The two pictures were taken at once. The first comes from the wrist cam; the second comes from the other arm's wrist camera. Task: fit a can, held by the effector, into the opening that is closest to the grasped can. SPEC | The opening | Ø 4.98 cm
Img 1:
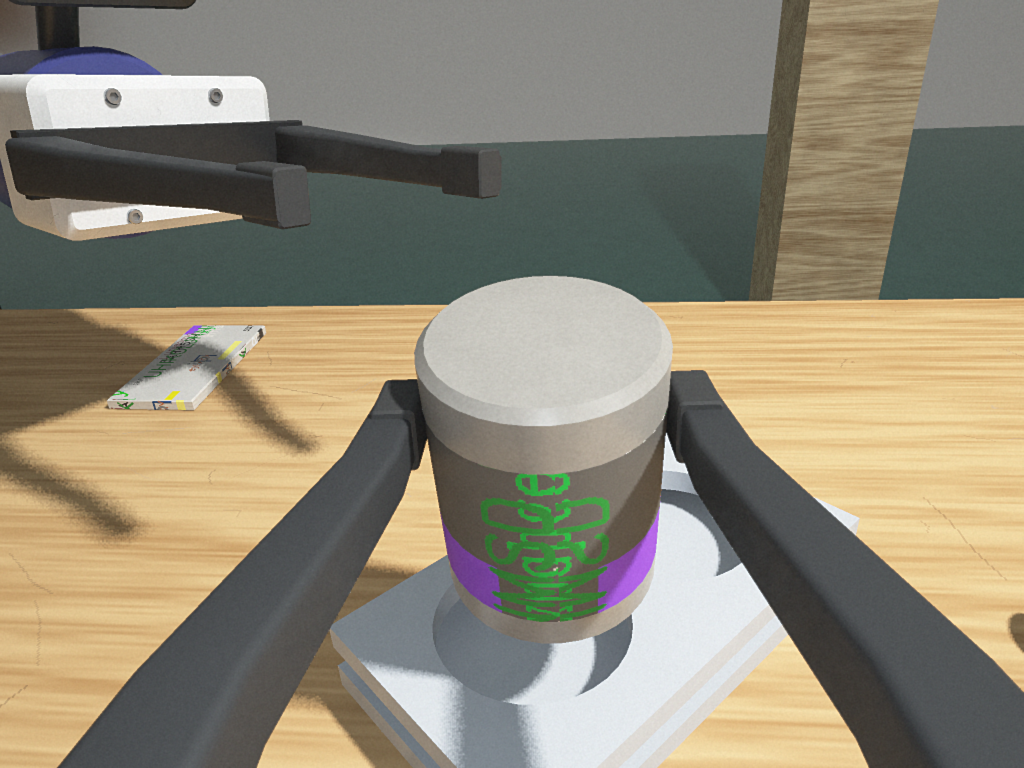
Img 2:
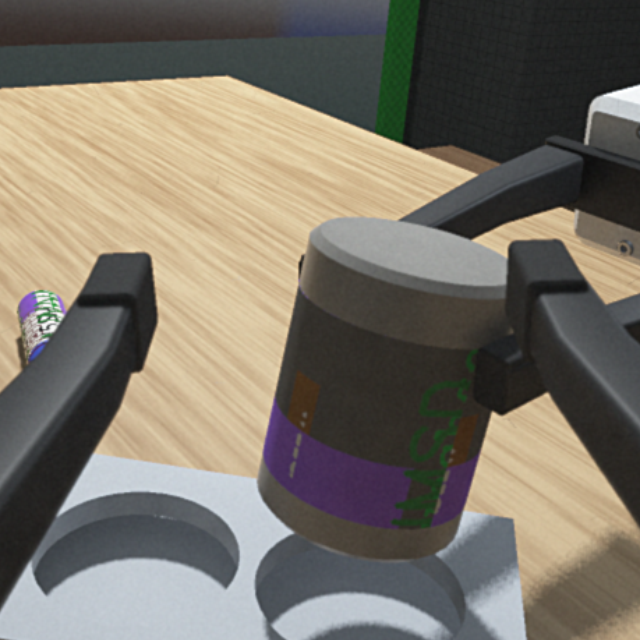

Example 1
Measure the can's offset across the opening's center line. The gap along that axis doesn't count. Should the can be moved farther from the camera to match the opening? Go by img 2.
No
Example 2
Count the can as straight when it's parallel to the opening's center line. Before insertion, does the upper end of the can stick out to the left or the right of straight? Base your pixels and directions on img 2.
right
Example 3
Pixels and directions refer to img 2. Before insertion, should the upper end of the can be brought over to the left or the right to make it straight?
left
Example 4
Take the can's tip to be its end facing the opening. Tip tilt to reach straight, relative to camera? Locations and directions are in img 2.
5.7° away from the camera.
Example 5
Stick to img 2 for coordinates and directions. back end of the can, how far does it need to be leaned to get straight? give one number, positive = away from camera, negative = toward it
-5.7°
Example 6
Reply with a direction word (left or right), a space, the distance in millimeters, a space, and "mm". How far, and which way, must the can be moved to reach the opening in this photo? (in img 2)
right 3.4 mm
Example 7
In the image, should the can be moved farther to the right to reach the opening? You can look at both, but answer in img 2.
Yes
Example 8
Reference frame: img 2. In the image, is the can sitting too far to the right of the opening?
No
